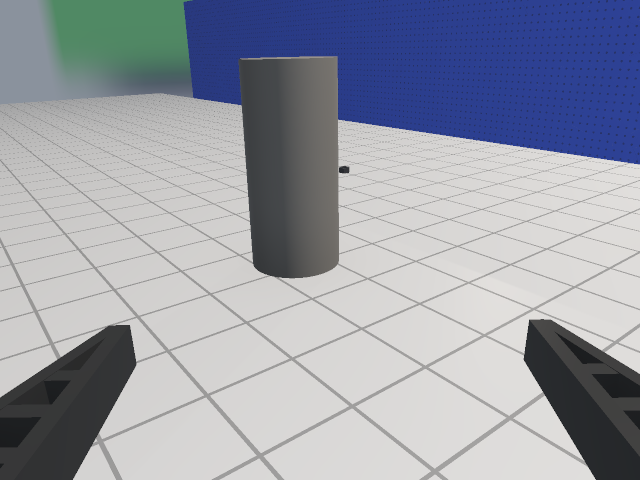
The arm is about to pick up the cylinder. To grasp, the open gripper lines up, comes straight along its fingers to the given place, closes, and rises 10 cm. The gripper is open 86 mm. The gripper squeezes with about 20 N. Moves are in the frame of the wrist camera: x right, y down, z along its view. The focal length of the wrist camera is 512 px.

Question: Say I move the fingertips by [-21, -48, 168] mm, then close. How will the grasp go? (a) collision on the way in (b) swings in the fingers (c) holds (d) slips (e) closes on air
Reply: c

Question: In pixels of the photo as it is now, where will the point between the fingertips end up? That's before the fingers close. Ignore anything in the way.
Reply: [284, 192]

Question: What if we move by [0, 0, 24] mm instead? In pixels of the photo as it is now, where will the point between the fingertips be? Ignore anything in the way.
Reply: [327, 324]

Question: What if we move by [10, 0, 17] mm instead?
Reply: [368, 328]

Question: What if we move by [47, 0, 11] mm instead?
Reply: [522, 333]
